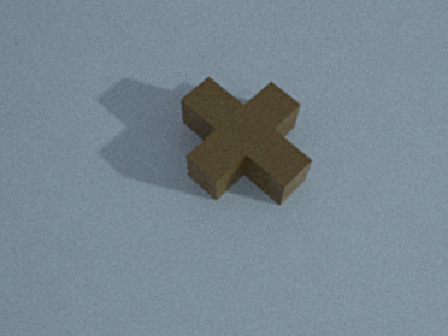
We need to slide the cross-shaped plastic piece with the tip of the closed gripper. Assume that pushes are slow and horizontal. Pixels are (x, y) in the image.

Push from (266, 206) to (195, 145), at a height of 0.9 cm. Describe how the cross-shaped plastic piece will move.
It slides, and turns clockwise by about 45° (seen from above).
